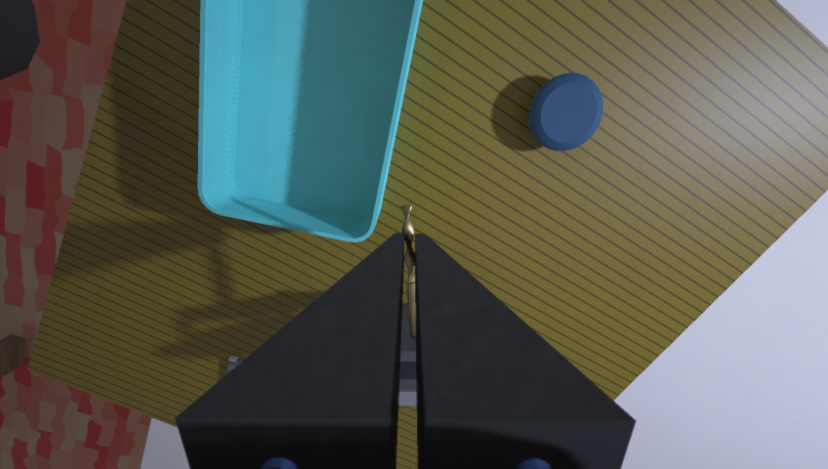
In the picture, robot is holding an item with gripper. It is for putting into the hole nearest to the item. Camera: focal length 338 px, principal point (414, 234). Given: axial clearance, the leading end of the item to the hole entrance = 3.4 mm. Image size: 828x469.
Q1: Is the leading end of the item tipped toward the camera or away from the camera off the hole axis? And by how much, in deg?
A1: toward, 1 degree
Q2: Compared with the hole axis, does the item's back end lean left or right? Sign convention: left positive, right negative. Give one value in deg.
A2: 4
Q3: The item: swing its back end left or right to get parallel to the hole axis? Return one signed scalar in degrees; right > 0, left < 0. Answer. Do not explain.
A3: 4
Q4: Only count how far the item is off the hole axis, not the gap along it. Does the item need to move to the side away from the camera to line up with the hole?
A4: Yes
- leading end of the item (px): (415, 334)
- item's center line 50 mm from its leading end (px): (409, 248)
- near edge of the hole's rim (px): (415, 338)
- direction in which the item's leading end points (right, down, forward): [0.06, 0.95, 0.32]
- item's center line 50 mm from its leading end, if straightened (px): (415, 248)
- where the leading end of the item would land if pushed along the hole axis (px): (415, 339)
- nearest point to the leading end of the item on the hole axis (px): (415, 329)
